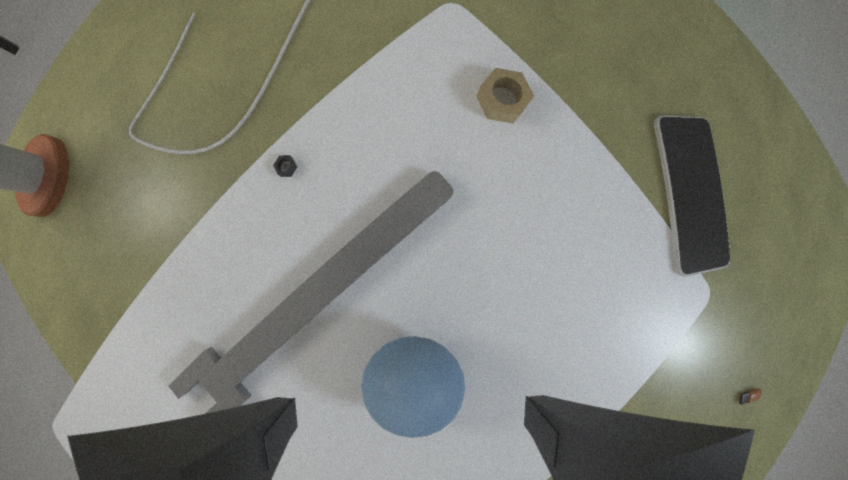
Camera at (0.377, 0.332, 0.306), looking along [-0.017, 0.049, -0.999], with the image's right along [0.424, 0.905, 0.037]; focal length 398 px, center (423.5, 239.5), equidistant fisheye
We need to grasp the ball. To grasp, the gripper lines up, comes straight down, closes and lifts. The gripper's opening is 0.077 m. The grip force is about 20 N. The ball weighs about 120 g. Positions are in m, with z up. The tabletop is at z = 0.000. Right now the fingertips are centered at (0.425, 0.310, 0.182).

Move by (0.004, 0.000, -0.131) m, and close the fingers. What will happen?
A finger catches its edge, and pushes it aside.

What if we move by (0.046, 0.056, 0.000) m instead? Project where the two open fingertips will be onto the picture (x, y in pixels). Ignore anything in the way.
(502, 458) and (681, 427)

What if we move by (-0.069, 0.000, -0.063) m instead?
(271, 235) and (429, 234)

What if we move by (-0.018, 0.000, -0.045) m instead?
(305, 338) and (480, 339)

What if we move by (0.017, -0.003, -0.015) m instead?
(321, 437) and (522, 433)

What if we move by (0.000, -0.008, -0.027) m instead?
(298, 394) and (489, 394)

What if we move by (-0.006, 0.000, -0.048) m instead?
(318, 360) and (489, 359)

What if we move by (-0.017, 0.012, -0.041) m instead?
(328, 332) and (509, 330)

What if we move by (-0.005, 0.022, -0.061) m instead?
(367, 338) and (527, 335)
